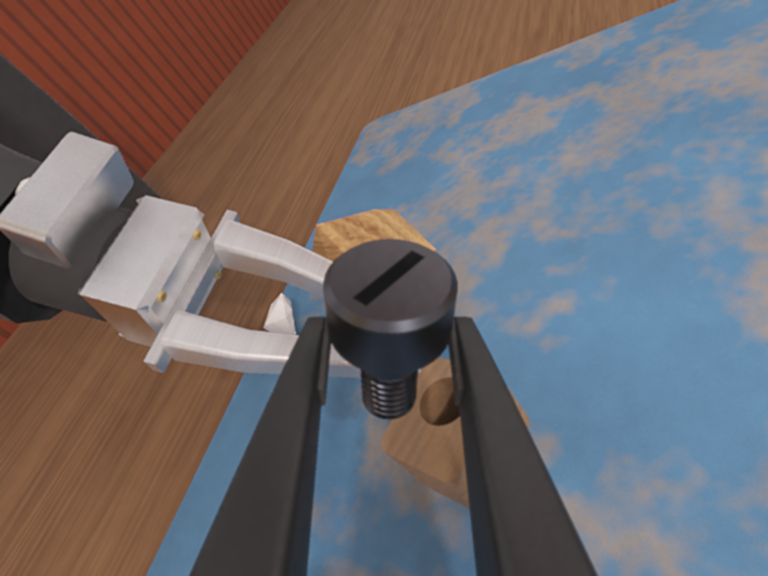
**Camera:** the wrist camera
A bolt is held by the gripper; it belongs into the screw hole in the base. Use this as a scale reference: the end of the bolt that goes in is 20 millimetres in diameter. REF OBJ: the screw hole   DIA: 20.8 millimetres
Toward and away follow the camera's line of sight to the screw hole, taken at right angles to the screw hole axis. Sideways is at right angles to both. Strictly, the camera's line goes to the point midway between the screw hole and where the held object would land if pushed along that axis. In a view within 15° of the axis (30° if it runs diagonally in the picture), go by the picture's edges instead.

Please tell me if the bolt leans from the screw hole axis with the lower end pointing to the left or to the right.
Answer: left
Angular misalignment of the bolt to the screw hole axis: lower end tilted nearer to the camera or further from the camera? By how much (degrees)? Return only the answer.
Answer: further, 17°
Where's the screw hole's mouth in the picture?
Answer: [443, 400]
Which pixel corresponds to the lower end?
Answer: [388, 397]
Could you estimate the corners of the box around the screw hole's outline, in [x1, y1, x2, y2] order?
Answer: [419, 377, 468, 425]
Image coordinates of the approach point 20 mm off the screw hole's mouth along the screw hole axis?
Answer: [419, 373]
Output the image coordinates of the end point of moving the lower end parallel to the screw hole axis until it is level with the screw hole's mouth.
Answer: [414, 423]
